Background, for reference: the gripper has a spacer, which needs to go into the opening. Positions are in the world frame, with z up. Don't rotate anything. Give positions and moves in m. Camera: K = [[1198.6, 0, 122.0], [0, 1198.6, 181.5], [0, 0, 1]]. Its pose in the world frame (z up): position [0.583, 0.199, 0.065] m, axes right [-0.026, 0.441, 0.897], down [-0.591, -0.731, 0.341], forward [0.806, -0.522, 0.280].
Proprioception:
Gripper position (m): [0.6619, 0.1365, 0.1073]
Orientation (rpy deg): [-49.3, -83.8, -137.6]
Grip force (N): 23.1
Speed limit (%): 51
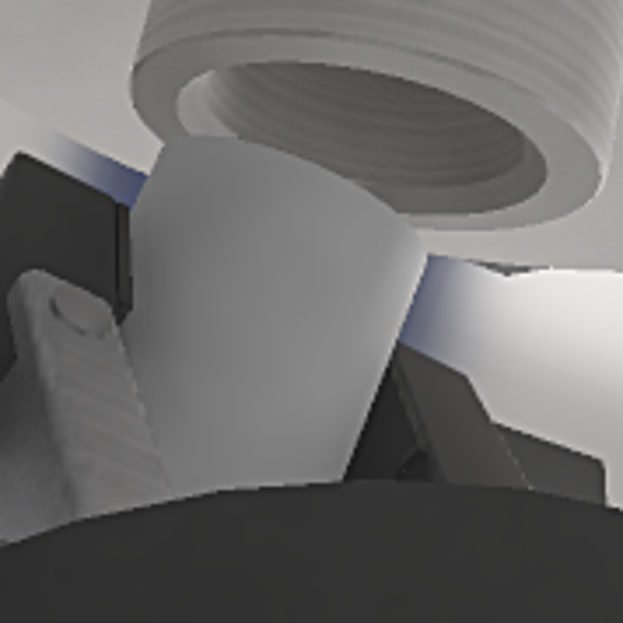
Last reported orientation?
[-49.3, -83.8, -137.6]

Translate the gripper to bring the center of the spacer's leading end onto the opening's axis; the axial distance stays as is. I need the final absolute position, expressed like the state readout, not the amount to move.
[0.6565, 0.1431, 0.1078]
